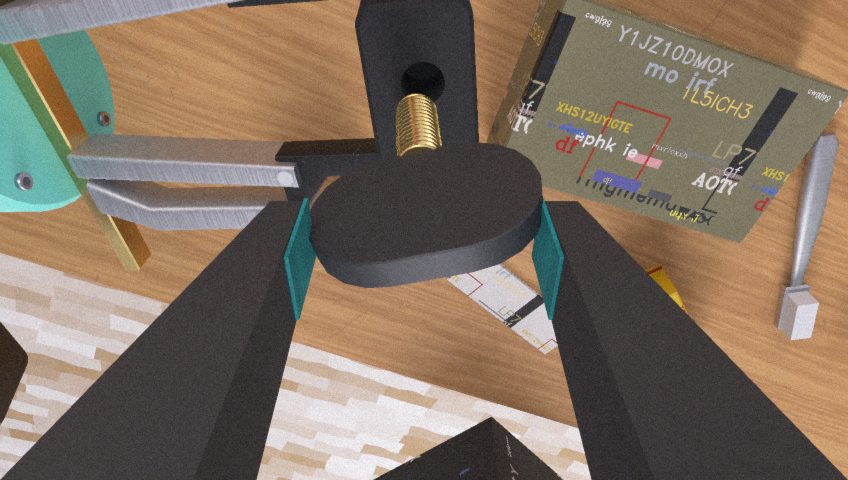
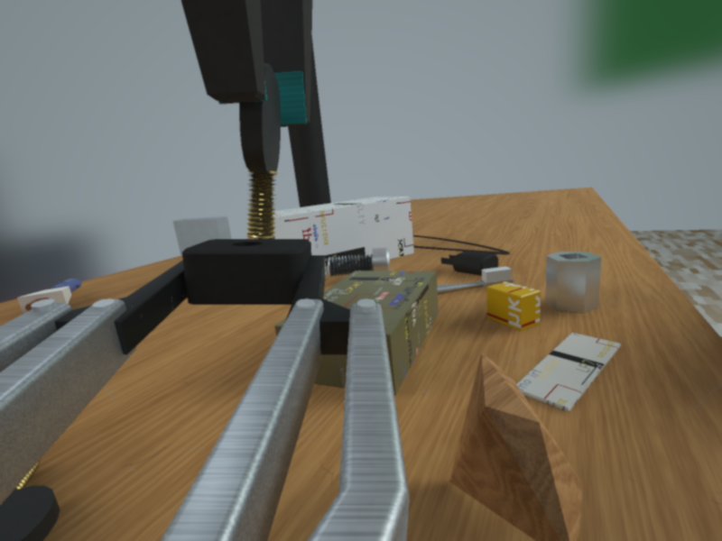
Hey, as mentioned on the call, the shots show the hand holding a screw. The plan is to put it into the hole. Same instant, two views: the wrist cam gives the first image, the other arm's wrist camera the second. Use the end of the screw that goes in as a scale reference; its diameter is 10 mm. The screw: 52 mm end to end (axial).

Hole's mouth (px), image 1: (422, 83)
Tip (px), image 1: (416, 111)
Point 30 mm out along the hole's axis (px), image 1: (425, 144)
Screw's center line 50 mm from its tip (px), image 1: (428, 258)
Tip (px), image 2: (261, 237)
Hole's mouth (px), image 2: (247, 243)
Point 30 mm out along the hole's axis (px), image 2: (240, 154)
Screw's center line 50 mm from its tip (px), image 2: (264, 80)
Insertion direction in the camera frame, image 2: [0.00, 0.97, 0.23]
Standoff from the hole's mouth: 2.7 mm
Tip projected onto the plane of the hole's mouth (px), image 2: (261, 244)
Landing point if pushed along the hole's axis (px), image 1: (416, 106)

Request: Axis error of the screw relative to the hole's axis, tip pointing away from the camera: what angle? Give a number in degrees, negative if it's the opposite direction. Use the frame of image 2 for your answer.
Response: 0

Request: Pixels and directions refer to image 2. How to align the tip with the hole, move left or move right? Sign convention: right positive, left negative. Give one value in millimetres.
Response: -4.7

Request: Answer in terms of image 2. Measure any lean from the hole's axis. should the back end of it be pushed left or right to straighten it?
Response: left

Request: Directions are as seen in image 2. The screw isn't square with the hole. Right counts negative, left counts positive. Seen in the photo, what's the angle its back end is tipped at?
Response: -5°

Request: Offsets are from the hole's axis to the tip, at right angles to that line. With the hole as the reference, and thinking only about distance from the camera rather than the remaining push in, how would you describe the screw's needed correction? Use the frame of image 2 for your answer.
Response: Further from the camera
